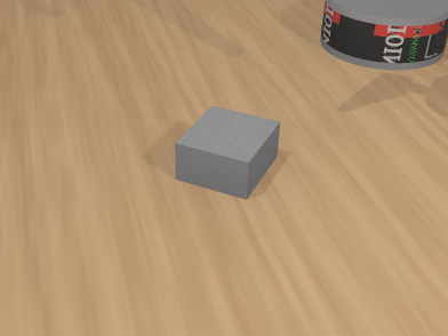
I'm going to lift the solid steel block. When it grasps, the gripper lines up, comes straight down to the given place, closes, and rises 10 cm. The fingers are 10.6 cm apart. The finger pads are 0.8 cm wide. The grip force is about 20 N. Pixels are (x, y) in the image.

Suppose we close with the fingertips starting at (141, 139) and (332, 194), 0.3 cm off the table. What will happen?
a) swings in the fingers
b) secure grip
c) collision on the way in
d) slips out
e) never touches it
b
